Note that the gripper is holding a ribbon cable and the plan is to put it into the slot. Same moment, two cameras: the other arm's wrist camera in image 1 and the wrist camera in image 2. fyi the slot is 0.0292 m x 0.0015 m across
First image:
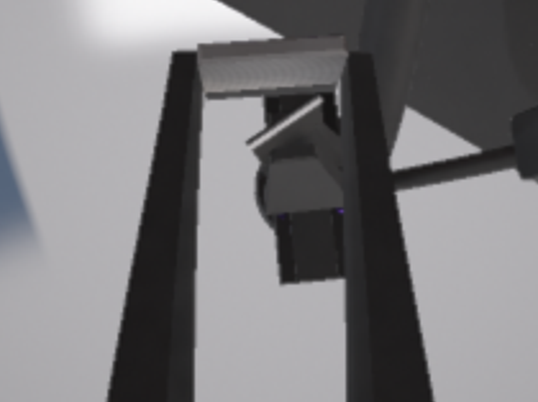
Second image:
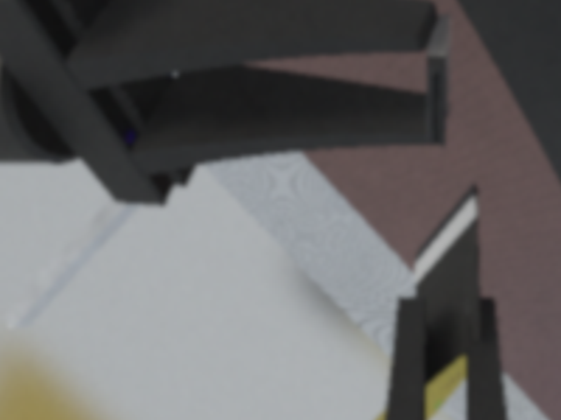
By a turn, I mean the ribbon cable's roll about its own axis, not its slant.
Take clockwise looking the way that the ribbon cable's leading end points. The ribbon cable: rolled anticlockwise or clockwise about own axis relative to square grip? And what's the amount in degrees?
29 deg clockwise

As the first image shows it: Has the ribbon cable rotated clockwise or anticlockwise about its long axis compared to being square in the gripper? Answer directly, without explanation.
Anticlockwise
